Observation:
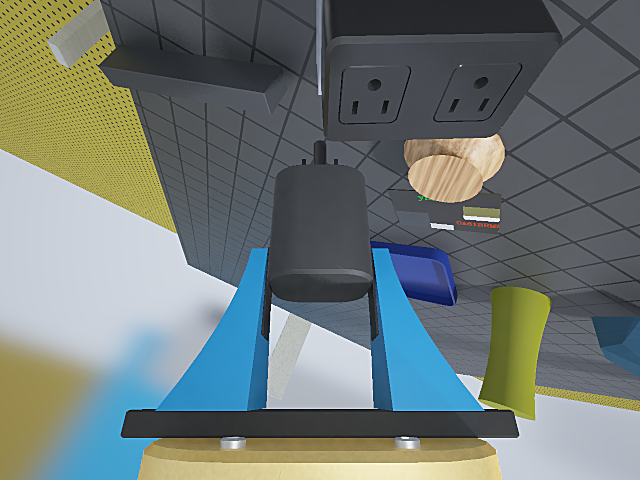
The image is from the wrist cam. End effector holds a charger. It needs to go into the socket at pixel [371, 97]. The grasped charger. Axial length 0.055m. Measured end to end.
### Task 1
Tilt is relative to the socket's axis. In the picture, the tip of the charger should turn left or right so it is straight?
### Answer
left

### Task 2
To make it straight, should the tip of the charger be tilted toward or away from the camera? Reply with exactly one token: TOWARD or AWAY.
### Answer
TOWARD

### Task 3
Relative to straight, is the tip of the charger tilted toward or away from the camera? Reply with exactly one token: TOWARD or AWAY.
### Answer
AWAY

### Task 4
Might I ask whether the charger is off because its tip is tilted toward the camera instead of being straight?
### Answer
No

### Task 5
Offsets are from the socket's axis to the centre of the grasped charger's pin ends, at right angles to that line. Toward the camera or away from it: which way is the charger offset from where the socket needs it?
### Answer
Away

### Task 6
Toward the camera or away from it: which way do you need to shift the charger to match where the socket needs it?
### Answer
Toward

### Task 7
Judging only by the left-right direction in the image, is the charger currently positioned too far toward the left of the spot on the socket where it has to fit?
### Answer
Yes

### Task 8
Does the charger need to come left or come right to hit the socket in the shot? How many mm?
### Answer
Right, 22.6 mm

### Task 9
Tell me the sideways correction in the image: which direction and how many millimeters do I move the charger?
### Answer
Right, 22.6 mm
